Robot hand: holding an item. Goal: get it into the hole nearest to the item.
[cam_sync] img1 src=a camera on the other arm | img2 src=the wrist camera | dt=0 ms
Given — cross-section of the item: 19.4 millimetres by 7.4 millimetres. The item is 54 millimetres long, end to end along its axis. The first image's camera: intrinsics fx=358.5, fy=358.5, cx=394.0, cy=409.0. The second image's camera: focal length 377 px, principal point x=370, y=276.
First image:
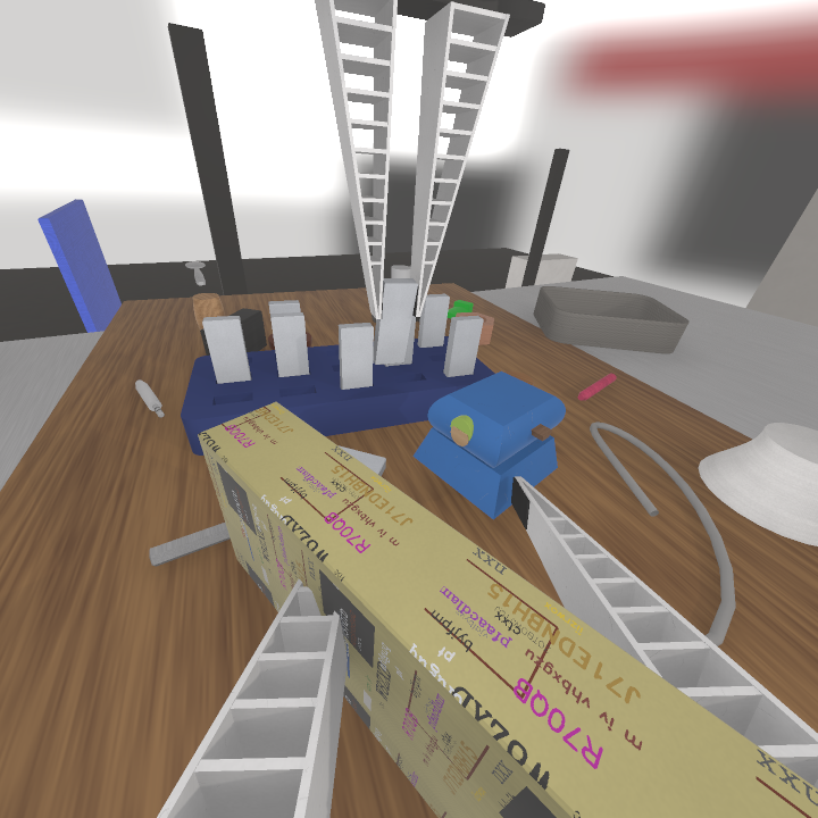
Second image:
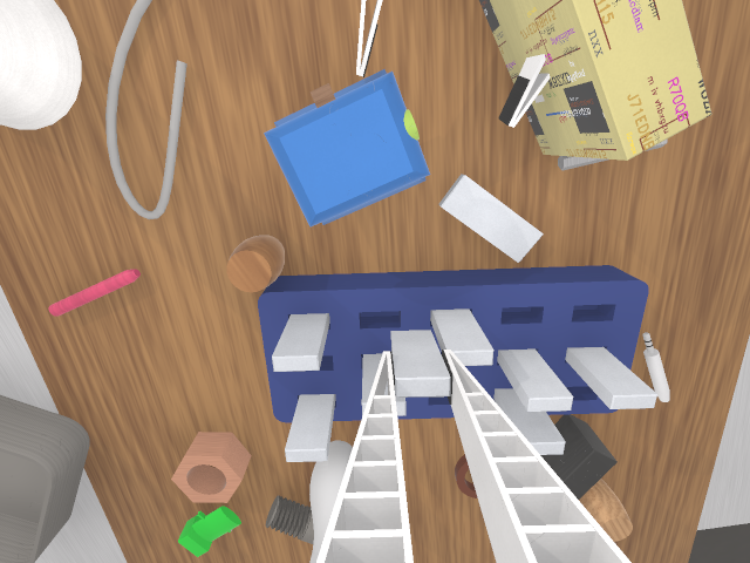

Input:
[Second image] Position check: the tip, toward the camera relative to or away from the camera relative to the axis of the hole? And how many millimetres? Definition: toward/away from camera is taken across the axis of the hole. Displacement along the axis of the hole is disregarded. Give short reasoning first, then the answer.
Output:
The second image: tip at x=410, y=337, hole at x=380, y=320
The first image: tip at x=387, y=361, hole at x=409, y=378
Let g be the gap along the axis, d the offset away from the second image's camera, and s the offset to the right in the second image
s ≈ 14.1 mm
In the second image it looks 9.3 mm out along the axis: 0.44 g + 0.89 d - 0.07 s = 9.3
In the first image it looks 9.8 mm out along the axis: 0.88 g + 0.41 d - 0.23 s = 9.8
Solving: g = 12.3 mm, d = 5.5 mm
So: Away, 5.5 mm
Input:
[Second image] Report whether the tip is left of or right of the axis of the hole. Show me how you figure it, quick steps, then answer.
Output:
Tip at x=410, y=337, hole at x=380, y=320
Gap along the axis ≈ 12.4 mm
Pushed straight in, it lands at x=408, y=325
Its miss has a component of 27.2 px right
Scale that way ≈ 1.93 px/mm
Offset = 27.2 / 1.93 = 14.1 mm
So: Right
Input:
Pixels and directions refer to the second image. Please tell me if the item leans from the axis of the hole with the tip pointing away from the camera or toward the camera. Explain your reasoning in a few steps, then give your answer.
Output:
If it were straight, the item would be seen about 29° from end-on
It's seen about 19° from end-on
Its back end leans 29 - 19 = 10° toward the camera, so its tip points away from the camera
So: Away
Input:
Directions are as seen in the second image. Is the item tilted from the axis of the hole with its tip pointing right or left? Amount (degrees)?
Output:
0°
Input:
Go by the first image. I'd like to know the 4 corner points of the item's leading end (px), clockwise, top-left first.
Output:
x=373, y=359, x=399, y=357, x=402, y=362, x=375, y=364
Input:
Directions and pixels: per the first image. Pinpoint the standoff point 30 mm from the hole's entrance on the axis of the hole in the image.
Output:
x=413, y=336
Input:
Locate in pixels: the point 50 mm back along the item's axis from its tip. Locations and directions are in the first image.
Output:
x=398, y=287
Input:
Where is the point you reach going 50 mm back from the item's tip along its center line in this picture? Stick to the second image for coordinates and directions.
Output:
x=421, y=383
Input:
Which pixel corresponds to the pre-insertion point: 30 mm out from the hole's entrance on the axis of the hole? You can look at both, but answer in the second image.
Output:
x=382, y=350
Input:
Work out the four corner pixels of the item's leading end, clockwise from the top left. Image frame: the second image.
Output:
x=392, y=331, x=429, y=330, x=429, y=343, x=392, y=343
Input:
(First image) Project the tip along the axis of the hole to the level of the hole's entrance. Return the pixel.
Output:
x=387, y=377
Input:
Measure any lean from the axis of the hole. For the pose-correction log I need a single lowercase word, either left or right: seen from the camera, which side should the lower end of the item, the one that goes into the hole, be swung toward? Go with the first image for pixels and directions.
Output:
right
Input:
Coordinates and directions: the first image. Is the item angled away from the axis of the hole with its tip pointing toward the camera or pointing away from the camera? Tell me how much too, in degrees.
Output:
Away, 9°
